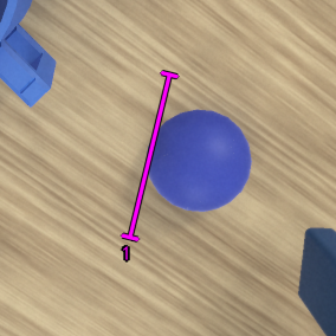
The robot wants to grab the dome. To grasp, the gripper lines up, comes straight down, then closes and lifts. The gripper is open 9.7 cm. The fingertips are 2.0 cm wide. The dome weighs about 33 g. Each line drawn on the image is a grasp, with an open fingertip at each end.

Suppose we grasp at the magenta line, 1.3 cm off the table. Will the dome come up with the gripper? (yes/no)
no
